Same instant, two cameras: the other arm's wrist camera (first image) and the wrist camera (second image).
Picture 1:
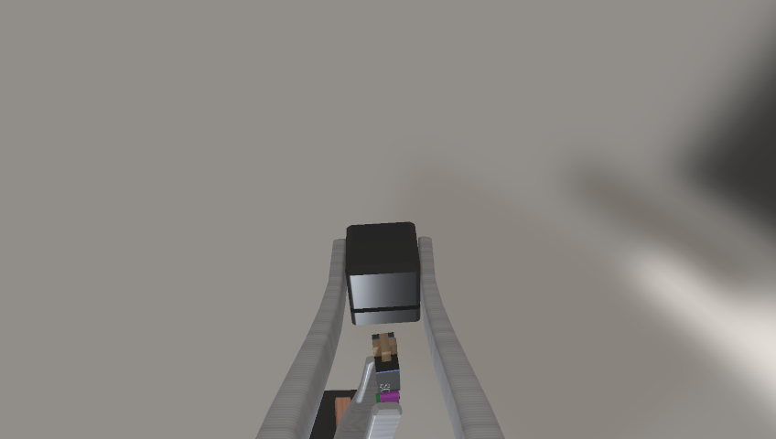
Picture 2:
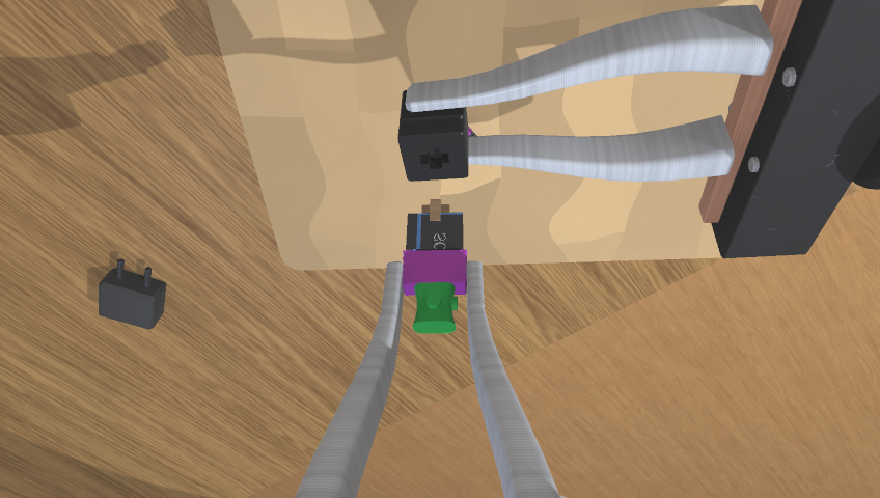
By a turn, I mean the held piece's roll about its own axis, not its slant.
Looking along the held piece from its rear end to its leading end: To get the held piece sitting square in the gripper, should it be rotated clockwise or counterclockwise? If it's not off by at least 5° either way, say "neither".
neither
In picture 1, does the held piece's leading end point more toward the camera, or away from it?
toward
